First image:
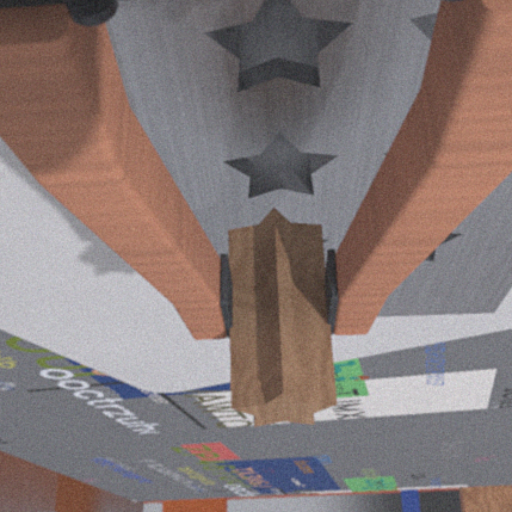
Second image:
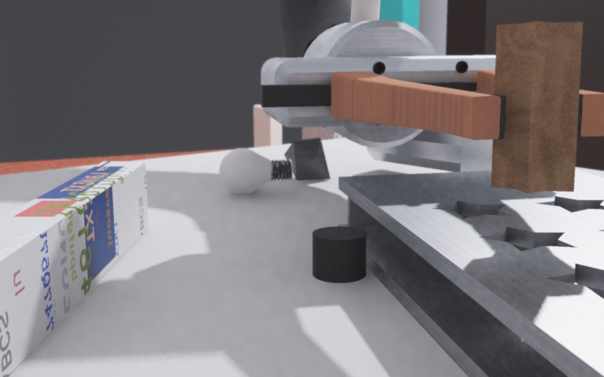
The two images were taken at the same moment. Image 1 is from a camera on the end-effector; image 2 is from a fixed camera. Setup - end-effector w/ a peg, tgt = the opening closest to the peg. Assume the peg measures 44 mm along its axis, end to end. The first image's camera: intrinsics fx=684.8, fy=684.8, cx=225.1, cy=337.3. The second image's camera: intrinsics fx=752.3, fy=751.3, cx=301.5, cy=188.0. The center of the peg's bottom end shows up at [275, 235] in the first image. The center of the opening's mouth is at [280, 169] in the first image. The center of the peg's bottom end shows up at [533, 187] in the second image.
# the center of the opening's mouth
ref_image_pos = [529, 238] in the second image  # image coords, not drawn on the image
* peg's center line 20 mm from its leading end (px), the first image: [278, 309]
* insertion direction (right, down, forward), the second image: [0.01, 0.98, 0.19]
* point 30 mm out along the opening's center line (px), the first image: [284, 280]
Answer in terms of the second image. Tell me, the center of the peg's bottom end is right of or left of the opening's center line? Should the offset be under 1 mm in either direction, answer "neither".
neither
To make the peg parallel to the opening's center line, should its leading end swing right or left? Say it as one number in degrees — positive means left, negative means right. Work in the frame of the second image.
+1
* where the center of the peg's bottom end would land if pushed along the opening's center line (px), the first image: [273, 180]
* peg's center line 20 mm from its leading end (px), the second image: [536, 115]
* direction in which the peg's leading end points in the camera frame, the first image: [-0.01, -0.90, 0.43]
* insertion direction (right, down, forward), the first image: [0.00, -0.93, 0.38]
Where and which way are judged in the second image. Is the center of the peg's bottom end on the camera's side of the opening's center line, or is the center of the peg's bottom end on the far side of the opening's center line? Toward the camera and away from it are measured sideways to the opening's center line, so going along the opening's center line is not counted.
camera's side
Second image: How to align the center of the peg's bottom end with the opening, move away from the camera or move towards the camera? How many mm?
5 mm away
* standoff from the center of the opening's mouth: 16 mm
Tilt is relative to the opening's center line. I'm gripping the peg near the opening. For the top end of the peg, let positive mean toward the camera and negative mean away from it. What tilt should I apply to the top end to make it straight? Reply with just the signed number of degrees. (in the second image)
3
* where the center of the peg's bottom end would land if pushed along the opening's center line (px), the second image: [530, 242]
